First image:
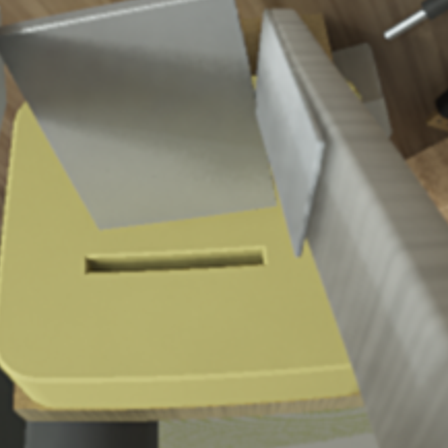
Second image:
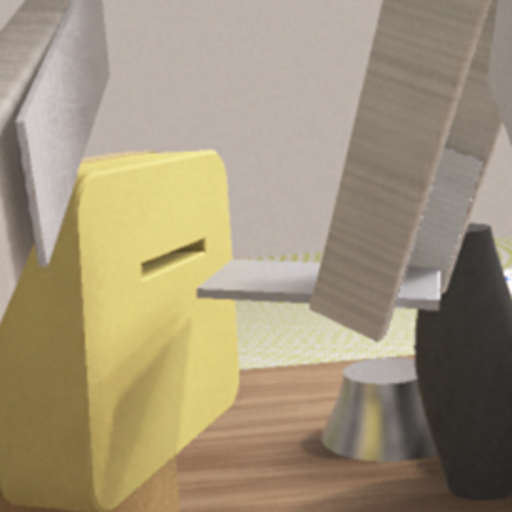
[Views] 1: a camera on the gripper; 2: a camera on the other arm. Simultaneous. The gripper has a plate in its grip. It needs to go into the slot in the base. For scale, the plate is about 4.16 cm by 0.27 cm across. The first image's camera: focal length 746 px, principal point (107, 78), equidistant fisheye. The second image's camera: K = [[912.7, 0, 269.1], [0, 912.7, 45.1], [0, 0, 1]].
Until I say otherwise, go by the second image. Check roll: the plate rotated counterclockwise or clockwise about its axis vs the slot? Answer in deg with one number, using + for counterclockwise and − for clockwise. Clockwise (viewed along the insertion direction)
0
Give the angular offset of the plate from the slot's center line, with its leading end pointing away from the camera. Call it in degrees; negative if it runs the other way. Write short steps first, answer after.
If it were straight, the plate would be seen about 66° from end-on
It's seen about 76° from end-on
Its rear end leans 76 - 66 = 10° away from the camera, so its leading end points towards the camera
Final answer: -10
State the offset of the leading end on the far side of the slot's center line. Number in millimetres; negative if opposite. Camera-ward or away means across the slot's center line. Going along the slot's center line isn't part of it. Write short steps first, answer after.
The second image: leading end at (215, 277), slot at (175, 257)
The first image: leading end at (186, 214), slot at (175, 260)
Let g be the gap along the axis, d the offset away from the second image's camera, and s the offset downward in the second image
s ≈ 5.7 mm
In the second image it looks 11.5 mm out along the axis: 0.9 g + 0.44 d = 11.5
In the first image it looks 3.9 mm across the axis (right is positive): -0.96 d + 0.27 s = 3.9
Solving: g = 14.0 mm, d = -2.5 mm
Final answer: -2.5
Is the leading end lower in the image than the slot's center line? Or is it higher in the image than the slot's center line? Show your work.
Leading end at (215, 277), slot at (175, 257)
Gap along the axis ≈ 14.0 mm
Pushed straight in, it lands at (171, 277)
Its miss has a component of 19.5 px down in the image
Scale that way ≈ 3.43 px/mm
Offset = 19.5 / 3.43 = 5.7 mm
Final answer: Lower
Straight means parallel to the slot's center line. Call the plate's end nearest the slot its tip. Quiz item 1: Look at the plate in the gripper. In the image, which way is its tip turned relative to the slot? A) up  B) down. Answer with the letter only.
A
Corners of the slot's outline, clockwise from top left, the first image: (87, 256), (263, 247), (264, 263), (87, 271)
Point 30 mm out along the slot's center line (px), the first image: (167, 201)
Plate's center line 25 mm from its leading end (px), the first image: (162, 150)
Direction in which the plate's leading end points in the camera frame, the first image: [0.28, 0.66, 0.70]
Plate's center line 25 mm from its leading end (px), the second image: (299, 281)
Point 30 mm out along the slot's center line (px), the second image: (268, 257)
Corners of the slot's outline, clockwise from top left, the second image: (141, 264), (204, 239), (205, 251), (142, 279)
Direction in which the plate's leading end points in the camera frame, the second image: [-0.98, 0.01, 0.19]
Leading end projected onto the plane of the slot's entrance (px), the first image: (188, 241)
